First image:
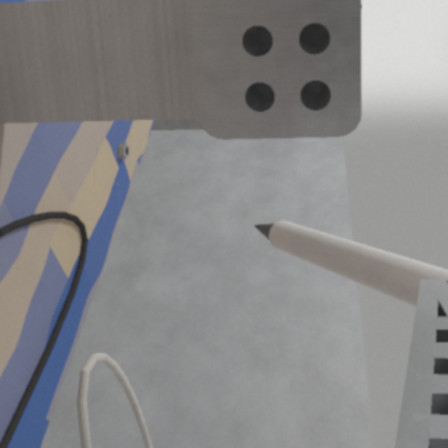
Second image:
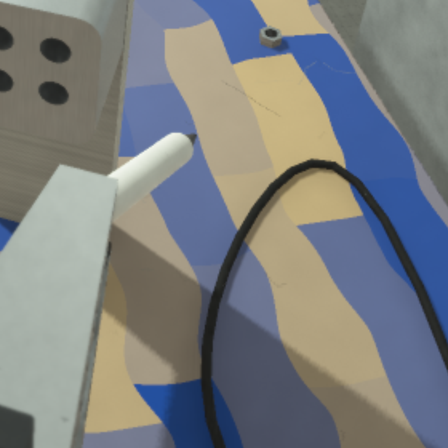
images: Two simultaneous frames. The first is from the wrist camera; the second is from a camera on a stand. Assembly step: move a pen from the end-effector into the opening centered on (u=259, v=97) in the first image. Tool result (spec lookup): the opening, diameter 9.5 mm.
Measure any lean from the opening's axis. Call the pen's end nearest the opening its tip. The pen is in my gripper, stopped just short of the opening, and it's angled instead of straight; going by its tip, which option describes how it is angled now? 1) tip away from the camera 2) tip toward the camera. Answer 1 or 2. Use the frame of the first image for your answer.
1
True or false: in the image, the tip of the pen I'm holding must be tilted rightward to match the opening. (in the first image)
True
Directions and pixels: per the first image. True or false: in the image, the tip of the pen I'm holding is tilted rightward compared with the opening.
False
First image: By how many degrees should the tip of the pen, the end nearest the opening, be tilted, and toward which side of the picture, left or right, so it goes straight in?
25° to the right
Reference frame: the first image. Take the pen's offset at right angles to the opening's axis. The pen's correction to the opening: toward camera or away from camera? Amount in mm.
Toward camera, 42 mm.
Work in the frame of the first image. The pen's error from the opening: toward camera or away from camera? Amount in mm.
Away from camera, 42 mm.
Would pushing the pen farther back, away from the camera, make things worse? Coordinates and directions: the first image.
Yes
